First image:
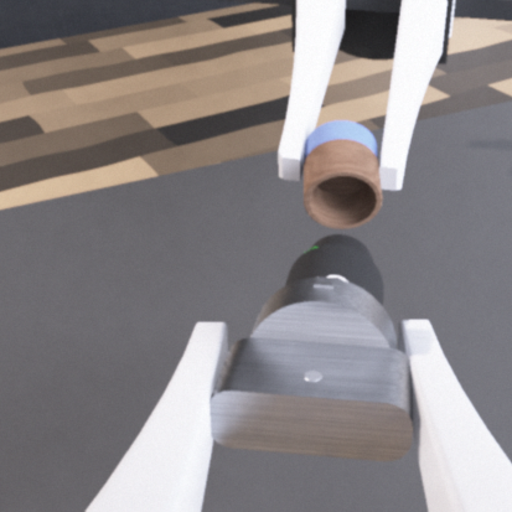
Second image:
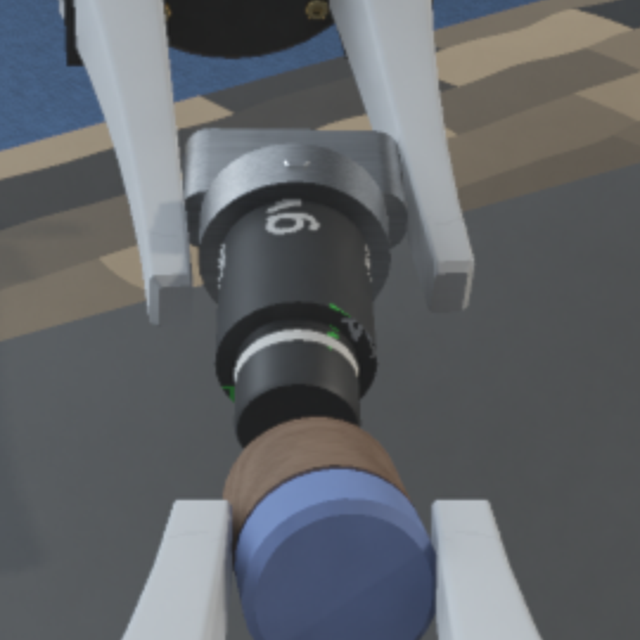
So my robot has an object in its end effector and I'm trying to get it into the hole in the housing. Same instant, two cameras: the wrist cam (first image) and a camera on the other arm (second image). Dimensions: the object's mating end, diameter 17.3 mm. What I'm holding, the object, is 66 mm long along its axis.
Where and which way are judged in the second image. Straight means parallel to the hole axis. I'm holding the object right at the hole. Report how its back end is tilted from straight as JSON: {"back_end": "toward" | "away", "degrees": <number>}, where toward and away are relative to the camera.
{"back_end": "toward", "degrees": 18}
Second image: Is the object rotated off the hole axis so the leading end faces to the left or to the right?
Left
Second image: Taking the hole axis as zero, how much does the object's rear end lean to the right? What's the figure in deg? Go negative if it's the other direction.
13
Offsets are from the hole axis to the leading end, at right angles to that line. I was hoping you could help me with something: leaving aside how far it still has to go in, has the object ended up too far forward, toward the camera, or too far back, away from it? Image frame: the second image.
back
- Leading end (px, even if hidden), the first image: (339, 264)
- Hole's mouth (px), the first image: (343, 201)
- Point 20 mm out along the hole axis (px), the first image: (345, 254)
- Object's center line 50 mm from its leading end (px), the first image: (318, 375)
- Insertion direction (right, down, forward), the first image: [-0.01, -0.61, 0.79]
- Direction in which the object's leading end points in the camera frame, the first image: [0.11, -0.29, 0.95]
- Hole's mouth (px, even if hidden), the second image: (311, 499)
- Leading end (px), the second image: (297, 429)
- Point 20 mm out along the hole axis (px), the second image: (288, 435)
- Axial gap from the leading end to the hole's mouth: 23 mm
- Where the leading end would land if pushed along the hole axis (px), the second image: (324, 503)
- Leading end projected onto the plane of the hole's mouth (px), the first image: (337, 203)
